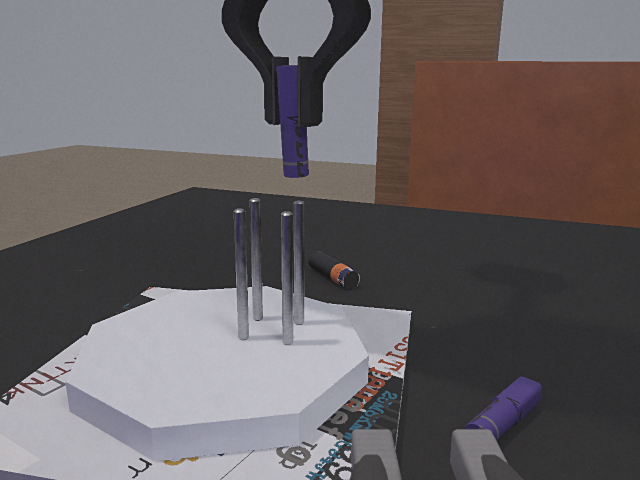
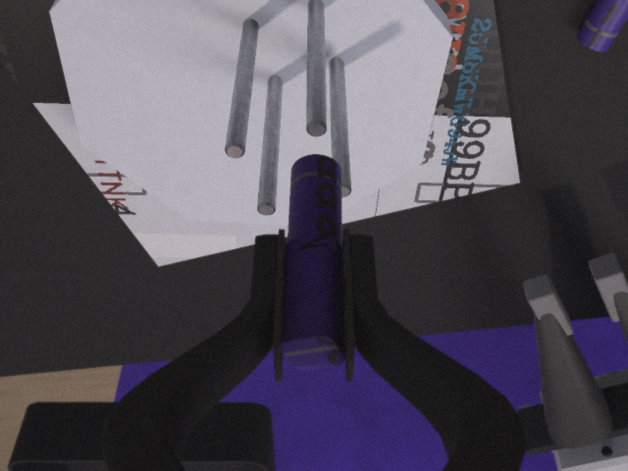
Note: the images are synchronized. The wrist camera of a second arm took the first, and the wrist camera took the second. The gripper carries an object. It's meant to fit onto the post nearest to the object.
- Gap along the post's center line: 13.0 mm
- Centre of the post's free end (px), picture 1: [299, 201]

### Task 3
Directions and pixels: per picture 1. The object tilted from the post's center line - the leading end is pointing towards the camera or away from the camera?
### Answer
Away
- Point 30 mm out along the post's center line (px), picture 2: [316, 215]
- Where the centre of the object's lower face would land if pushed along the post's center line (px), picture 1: [296, 202]
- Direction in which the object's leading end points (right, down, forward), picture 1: [0.04, 0.94, 0.34]

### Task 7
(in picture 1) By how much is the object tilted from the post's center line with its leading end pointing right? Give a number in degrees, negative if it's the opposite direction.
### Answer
+2.9
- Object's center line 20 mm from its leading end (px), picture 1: [293, 131]

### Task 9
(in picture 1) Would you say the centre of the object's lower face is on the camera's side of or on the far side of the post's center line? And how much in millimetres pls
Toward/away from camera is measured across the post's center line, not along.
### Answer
1.8 mm to the camera's side

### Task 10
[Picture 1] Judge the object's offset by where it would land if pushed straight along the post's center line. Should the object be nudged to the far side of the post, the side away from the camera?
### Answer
Yes
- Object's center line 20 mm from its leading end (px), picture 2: [315, 237]
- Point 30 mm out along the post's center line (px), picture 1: [298, 137]
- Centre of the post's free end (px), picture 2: [316, 130]
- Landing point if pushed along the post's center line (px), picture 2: [316, 137]
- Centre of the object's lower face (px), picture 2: [316, 171]
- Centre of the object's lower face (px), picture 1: [296, 175]
